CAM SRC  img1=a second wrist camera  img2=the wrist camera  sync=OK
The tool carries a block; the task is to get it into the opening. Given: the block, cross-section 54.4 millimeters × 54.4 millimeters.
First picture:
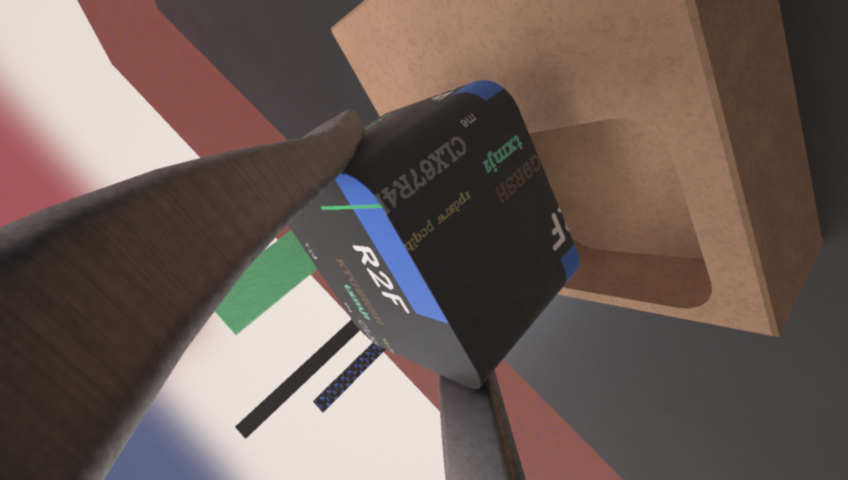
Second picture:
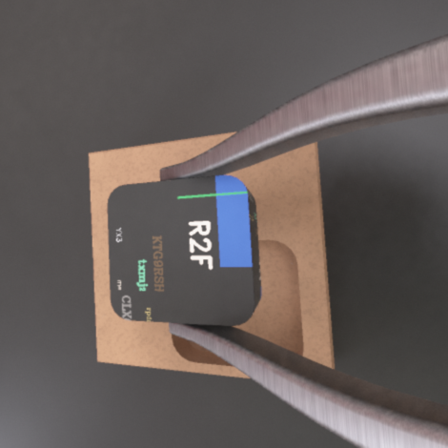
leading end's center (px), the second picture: [195, 249]
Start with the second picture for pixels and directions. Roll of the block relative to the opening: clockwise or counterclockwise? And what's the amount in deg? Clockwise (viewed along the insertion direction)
0°
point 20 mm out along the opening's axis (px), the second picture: [224, 310]
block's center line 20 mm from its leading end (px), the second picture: [186, 249]
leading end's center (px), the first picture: [469, 190]
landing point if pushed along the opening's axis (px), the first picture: [521, 143]
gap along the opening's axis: 25.0 mm
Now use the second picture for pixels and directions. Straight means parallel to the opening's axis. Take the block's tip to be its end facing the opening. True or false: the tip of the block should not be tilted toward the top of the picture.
False
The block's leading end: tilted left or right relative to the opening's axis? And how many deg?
left, 1°
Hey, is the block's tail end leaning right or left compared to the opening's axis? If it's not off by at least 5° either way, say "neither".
neither
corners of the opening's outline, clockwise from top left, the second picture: [166, 242], [295, 239], [305, 373], [172, 360]
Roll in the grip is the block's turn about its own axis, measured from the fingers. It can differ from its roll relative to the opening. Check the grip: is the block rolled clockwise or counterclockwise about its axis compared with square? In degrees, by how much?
0°
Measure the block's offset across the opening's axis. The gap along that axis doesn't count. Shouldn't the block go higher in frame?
No
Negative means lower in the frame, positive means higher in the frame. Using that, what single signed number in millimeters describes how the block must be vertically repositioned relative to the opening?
-27.7 mm
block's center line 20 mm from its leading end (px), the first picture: [420, 232]
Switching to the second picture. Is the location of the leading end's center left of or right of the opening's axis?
left
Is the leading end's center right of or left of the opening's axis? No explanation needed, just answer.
left
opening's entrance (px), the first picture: [583, 220]
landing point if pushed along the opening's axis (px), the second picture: [206, 247]
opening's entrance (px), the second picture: [230, 303]
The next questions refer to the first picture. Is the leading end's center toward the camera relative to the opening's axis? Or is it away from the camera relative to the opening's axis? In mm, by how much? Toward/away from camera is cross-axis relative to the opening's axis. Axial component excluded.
toward, 6.4 mm
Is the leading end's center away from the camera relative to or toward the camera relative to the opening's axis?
toward
